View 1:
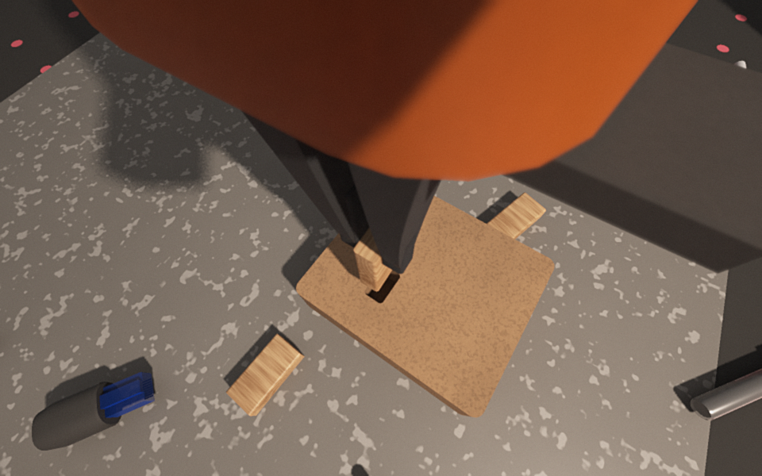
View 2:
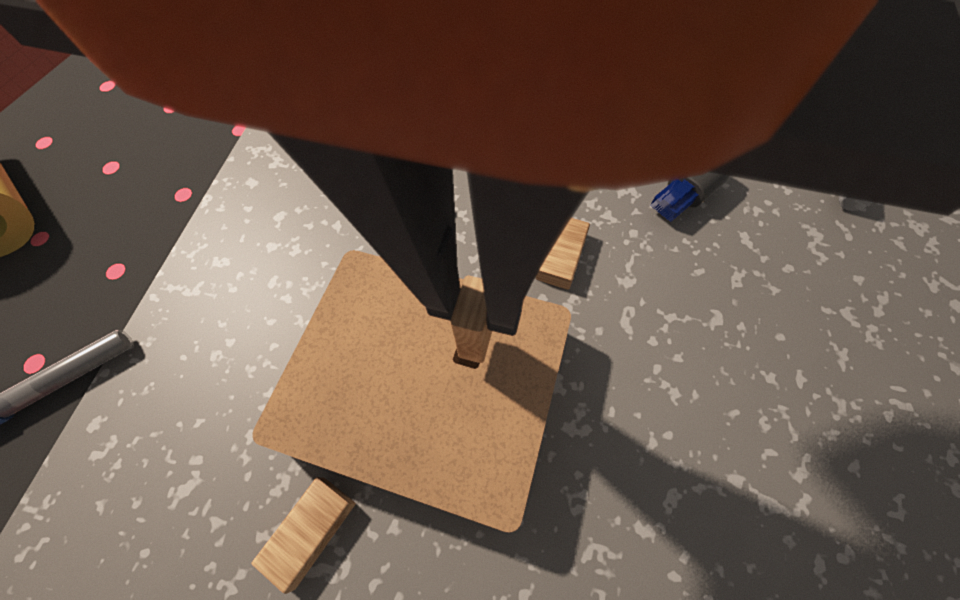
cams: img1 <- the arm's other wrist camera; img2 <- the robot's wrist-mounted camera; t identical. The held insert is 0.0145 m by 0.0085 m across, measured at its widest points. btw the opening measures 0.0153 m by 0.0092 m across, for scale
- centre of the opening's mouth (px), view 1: (382, 283)
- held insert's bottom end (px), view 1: (378, 272)
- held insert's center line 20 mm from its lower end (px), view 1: (376, 251)
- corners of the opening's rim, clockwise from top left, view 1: (383, 264), (401, 275), (381, 304), (363, 292)
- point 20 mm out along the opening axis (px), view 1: (381, 267)
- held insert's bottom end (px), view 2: (476, 339)
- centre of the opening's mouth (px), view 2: (471, 345)
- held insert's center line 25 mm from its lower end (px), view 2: (474, 308)
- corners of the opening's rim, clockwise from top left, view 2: (465, 321), (491, 328), (477, 370), (451, 362)
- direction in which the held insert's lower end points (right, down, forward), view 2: [0.01, 0.41, 0.91]
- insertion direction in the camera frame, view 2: [0.02, 0.42, 0.91]
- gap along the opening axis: 10 mm
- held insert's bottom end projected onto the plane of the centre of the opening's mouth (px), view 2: (477, 348)
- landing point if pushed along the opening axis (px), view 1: (378, 279)
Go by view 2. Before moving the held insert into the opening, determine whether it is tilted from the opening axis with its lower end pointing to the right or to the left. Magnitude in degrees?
0°
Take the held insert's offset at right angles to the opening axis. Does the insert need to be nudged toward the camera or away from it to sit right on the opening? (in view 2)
Away from it
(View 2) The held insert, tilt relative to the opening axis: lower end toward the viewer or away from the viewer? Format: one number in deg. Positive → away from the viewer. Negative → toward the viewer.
1
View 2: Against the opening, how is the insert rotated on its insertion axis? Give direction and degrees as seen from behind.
Anticlockwise 2°
